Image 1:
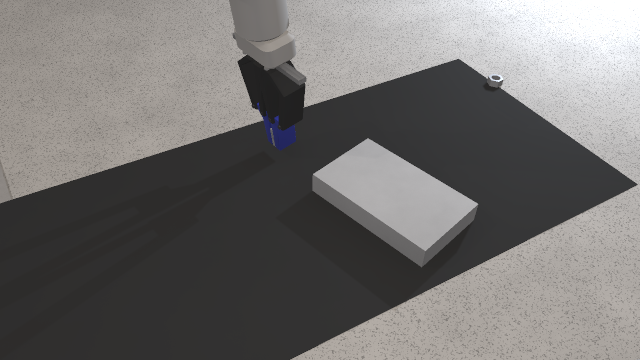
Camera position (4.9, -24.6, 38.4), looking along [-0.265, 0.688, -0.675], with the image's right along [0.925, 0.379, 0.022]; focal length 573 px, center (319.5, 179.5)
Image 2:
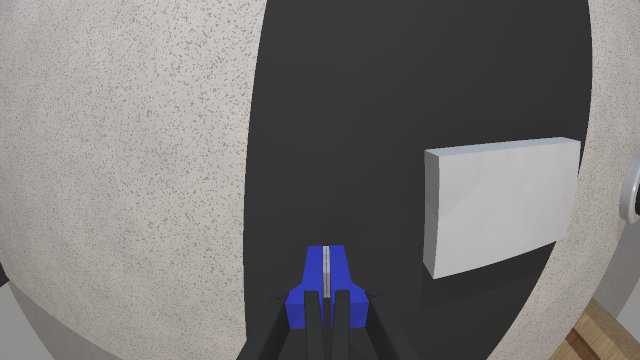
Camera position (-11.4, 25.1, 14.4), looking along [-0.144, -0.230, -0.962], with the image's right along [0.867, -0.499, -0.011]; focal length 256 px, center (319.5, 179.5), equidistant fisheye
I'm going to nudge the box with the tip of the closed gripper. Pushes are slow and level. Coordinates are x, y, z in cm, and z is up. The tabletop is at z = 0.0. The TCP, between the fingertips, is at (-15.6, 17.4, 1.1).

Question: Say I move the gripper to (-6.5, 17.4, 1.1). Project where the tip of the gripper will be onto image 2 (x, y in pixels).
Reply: (457, 187)

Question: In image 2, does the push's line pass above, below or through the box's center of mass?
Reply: Above it

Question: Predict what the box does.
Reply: It slides, and turns clockwise by about 10° (seen from above).
